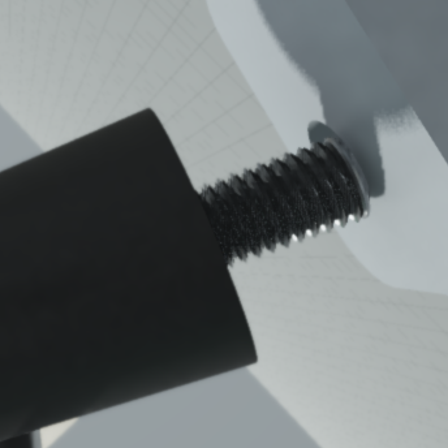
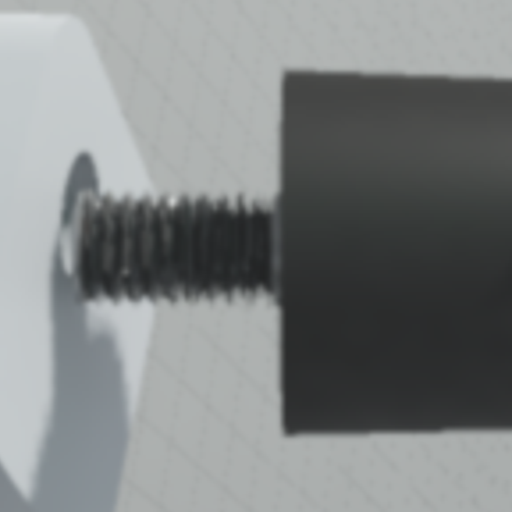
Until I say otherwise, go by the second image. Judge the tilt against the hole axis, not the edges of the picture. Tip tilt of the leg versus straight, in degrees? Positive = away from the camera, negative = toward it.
-10°
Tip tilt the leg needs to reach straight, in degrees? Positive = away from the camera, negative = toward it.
+10°
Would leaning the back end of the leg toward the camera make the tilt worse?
No
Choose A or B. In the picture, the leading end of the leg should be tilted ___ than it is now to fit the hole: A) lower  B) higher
B
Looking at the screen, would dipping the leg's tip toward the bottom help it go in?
No
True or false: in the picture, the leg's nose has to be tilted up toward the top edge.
True
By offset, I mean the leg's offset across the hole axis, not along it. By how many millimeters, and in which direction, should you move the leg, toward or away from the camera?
3 mm away from the camera
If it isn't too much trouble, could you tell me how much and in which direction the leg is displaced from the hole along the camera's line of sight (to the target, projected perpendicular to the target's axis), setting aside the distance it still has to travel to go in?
3 mm toward the camera
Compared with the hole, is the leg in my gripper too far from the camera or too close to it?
It's too close to the camera.
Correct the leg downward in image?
No
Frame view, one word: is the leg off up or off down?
down
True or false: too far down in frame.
True
